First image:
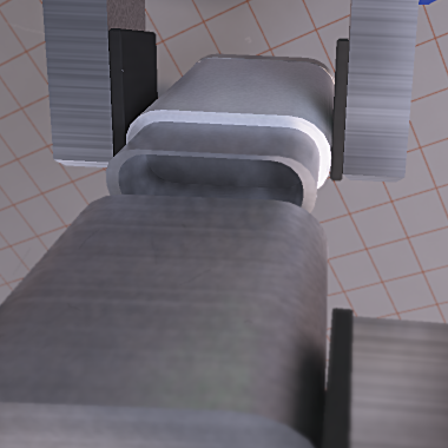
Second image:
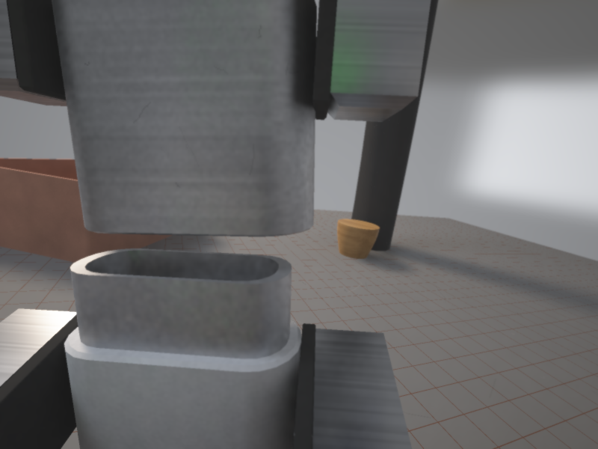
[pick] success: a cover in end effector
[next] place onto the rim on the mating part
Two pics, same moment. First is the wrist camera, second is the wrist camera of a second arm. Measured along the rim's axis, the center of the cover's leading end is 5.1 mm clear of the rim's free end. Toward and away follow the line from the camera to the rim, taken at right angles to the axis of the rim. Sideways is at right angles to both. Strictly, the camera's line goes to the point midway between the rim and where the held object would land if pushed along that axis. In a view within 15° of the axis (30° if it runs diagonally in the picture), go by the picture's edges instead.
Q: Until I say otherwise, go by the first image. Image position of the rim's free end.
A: (210, 189)
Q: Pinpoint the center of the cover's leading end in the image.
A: (203, 246)
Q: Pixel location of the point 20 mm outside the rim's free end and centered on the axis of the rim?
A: (168, 269)
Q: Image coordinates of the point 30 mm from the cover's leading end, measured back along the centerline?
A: (130, 426)
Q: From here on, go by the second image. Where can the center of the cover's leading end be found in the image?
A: (204, 223)
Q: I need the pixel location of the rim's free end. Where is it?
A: (185, 263)
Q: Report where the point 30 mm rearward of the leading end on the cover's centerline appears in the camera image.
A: (193, 44)
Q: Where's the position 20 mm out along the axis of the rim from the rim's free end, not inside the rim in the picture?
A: (178, 136)
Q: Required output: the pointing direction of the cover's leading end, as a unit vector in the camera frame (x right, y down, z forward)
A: [0.00, 0.98, 0.20]
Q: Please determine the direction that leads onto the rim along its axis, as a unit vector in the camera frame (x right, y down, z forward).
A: [-0.03, 0.98, 0.21]
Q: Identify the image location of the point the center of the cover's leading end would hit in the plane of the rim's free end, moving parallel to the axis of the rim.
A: (205, 250)
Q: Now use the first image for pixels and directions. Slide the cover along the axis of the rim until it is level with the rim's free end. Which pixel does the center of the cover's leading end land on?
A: (211, 227)
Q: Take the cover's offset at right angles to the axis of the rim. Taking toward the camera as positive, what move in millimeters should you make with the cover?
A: 7.1 mm
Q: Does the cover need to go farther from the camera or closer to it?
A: Closer to the camera, by 7.1 mm.
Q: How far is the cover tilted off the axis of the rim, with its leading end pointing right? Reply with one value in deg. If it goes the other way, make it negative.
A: -1
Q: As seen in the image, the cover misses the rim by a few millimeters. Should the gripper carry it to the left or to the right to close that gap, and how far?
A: To the left, 2.9 mm
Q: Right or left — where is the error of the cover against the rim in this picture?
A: Right
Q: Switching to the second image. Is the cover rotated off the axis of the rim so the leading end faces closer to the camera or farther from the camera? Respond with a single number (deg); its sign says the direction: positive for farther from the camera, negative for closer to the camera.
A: -1
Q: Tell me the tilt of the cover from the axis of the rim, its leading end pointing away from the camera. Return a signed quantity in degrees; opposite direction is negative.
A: -1
